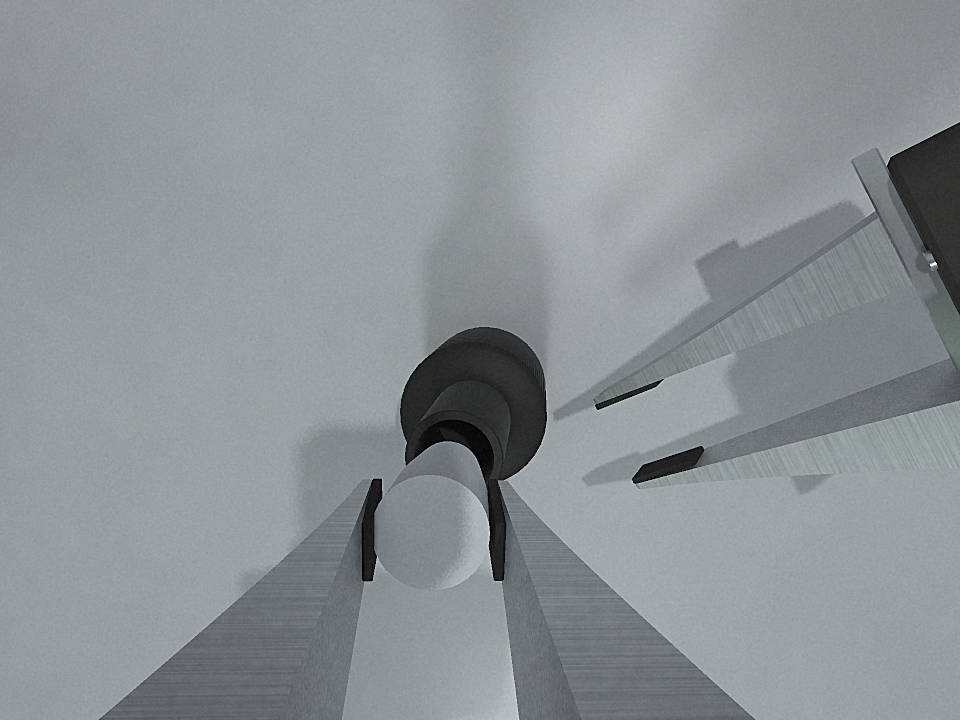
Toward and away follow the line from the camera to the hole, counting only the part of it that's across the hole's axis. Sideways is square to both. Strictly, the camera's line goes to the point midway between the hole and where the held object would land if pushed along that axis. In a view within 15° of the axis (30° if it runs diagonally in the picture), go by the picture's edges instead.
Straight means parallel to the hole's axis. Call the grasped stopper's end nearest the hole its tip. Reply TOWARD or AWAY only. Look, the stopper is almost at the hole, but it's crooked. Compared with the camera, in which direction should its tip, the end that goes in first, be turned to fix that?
TOWARD

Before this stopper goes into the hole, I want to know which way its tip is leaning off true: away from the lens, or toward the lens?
Away from the lens

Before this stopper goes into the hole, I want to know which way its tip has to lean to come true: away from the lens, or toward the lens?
Toward the lens

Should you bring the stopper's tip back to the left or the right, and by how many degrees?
The right, 2°

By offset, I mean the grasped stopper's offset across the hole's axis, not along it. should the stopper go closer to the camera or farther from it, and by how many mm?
closer to the camera, 1.0 mm
